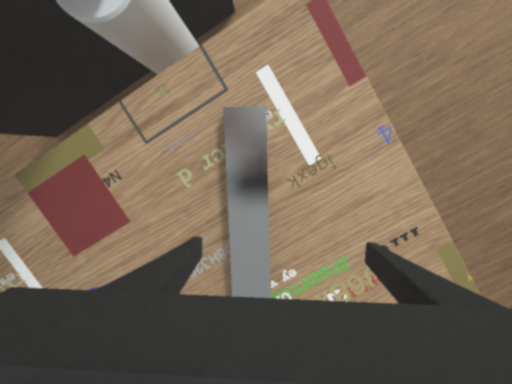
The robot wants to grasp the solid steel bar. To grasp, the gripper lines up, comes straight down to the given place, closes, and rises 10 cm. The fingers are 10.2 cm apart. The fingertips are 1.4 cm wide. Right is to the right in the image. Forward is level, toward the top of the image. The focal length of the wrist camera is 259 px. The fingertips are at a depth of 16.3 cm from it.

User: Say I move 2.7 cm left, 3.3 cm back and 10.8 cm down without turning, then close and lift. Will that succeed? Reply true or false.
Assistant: false
